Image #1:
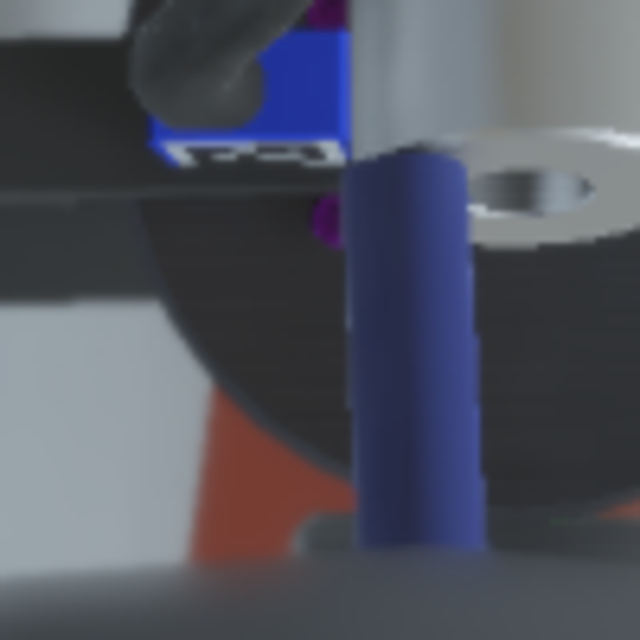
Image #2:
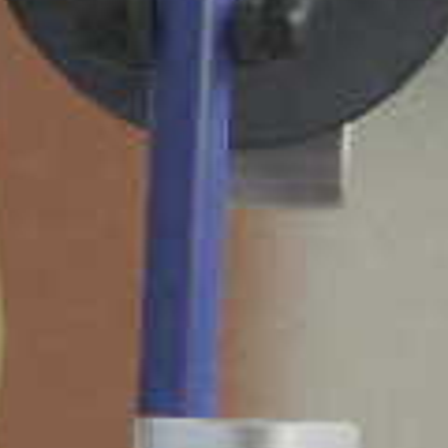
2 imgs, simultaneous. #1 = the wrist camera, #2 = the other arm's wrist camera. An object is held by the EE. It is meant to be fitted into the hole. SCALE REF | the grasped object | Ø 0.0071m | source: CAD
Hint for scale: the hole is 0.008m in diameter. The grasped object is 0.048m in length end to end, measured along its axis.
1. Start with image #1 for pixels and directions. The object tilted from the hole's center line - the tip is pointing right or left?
Left
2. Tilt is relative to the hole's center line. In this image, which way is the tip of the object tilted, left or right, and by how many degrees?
Left, 1.6 degrees
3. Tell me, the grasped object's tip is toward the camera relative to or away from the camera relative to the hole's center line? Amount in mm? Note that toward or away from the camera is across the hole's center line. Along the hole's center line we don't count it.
Toward, 5 mm
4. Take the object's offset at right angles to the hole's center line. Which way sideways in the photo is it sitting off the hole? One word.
left
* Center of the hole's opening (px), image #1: [523, 194]
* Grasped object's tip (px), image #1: [404, 172]
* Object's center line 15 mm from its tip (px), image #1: [415, 433]
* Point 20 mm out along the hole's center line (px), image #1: [529, 531]
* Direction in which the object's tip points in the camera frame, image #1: [-0.04, -0.99, 0.12]
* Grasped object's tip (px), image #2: [174, 416]
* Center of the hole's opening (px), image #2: [246, 421]
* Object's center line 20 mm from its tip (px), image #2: [185, 197]
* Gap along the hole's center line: 0 mm
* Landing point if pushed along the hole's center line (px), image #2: [174, 419]
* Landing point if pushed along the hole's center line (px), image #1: [404, 167]
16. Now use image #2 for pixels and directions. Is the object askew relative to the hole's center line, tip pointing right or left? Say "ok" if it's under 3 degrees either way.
ok
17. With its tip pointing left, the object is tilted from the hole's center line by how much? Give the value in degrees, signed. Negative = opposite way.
+1.6
